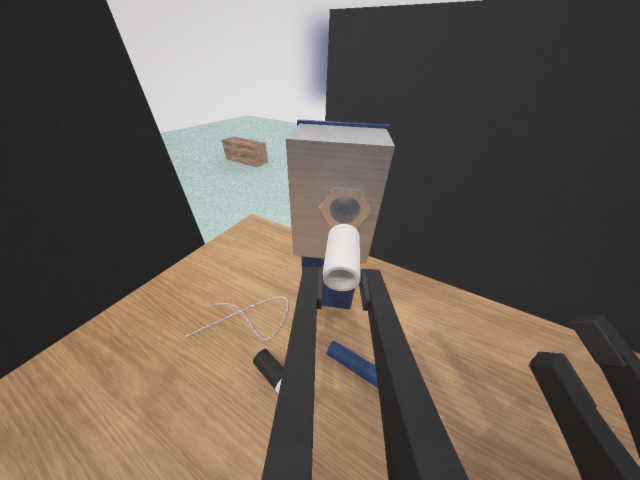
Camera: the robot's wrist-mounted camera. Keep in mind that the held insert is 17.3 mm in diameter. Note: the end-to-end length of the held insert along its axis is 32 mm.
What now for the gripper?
It's lined up and straight, so push it straight in.
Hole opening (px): (344, 210)
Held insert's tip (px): (343, 236)
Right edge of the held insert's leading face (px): (359, 237)
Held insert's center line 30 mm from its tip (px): (341, 276)
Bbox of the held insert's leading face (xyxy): [328, 224, 359, 248]
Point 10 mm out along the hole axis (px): (344, 218)
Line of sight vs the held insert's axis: 38 degrees
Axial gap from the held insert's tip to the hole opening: 28 mm
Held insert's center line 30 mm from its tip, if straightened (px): (341, 276)
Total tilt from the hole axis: 0 degrees
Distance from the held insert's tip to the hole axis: 1 mm
